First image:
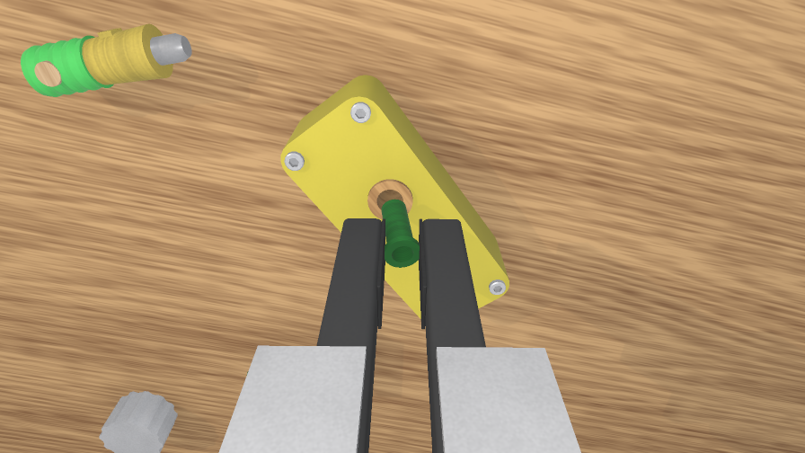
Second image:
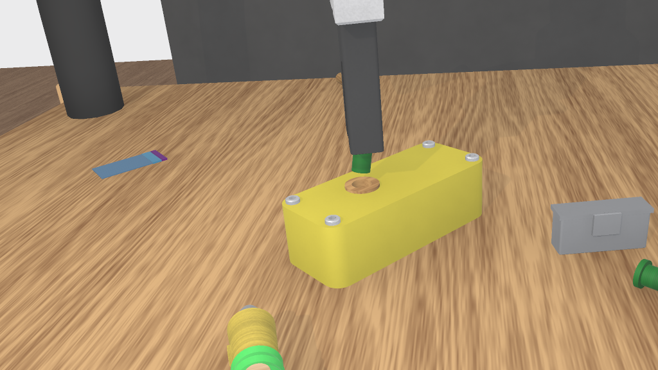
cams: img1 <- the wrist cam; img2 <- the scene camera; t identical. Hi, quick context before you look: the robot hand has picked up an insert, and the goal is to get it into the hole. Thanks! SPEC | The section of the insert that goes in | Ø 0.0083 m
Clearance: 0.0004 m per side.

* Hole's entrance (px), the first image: (390, 201)
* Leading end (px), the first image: (393, 209)
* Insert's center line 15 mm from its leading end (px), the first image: (399, 239)
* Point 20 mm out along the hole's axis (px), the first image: (388, 231)
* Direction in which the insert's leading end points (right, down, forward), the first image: [-0.14, -0.65, 0.75]
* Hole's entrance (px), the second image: (362, 183)
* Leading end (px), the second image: (360, 171)
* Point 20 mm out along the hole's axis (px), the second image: (358, 141)
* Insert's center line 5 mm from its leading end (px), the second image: (361, 160)
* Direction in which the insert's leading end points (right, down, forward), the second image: [-0.08, 0.96, 0.27]
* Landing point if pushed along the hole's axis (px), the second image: (361, 182)
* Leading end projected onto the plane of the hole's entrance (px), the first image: (394, 201)
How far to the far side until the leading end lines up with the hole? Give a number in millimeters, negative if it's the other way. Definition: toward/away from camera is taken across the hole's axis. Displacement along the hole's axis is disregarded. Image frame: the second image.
-1.3
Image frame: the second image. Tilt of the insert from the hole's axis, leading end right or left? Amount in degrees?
10° left
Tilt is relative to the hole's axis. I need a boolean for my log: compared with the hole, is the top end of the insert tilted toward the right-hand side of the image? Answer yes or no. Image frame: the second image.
yes
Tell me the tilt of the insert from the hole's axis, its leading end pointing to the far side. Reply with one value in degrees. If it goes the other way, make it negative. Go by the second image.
-9
